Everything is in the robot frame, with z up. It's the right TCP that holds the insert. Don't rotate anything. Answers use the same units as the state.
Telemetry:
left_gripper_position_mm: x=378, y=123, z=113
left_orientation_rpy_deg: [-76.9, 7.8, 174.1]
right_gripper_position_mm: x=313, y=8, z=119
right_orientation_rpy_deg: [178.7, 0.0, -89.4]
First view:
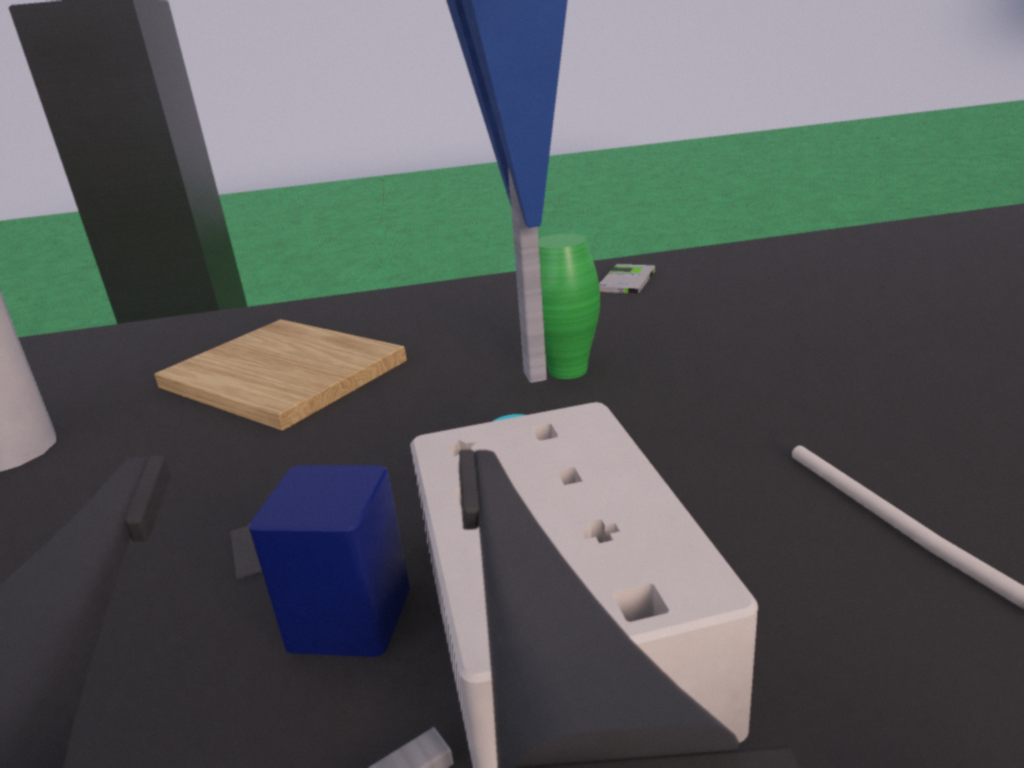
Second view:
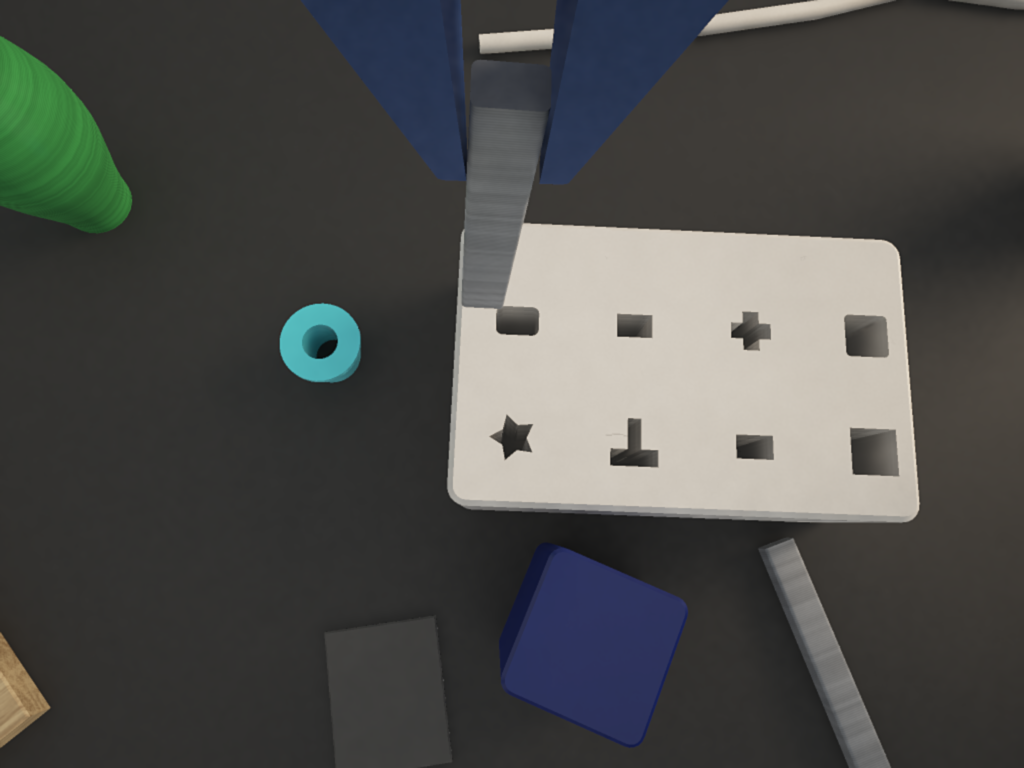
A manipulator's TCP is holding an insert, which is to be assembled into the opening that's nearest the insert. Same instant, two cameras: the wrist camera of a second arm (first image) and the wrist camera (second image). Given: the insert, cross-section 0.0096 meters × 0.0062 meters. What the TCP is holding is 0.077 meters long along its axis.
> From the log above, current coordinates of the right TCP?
x=313, y=8, z=119

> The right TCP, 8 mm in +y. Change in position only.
x=0, y=8, z=0

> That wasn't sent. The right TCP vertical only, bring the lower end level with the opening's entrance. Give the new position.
x=313, y=8, z=101
